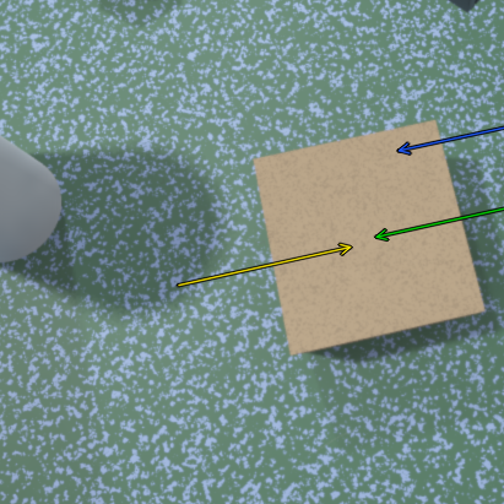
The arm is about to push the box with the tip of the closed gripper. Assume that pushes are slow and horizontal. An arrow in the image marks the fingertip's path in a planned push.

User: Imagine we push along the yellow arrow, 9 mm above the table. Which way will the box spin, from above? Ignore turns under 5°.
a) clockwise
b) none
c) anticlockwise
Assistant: b
